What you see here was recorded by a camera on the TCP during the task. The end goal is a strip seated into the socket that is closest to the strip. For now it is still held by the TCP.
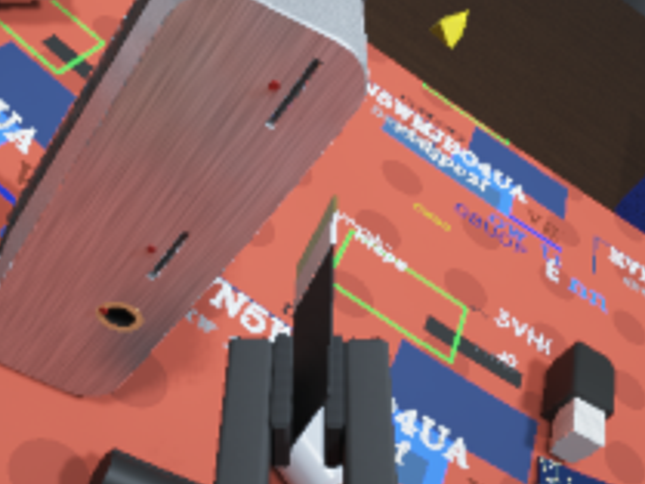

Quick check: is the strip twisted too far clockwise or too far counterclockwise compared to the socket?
counterclockwise

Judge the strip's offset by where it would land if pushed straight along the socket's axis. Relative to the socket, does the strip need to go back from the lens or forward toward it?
Forward toward the lens, 3.8 mm.

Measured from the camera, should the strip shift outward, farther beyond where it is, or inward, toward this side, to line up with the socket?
Inward

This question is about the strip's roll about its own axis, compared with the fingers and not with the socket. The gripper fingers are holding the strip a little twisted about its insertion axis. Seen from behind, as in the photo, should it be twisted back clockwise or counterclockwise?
Counterclockwise

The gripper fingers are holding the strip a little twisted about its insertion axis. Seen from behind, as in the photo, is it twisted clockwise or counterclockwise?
Clockwise

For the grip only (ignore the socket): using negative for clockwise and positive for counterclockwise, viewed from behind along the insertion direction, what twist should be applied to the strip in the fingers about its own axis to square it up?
19°

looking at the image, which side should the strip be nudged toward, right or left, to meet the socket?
left

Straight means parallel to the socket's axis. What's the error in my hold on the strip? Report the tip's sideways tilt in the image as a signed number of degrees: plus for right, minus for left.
2°

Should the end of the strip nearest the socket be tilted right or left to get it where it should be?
left

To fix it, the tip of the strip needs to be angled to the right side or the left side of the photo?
It needs to be angled to the left side.
